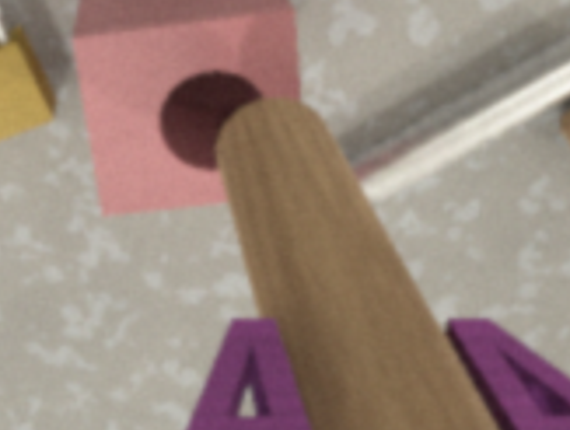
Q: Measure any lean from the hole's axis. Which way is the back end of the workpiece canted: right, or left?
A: It's canted right.

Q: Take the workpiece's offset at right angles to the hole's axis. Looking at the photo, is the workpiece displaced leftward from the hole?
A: No

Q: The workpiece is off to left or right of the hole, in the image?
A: Right
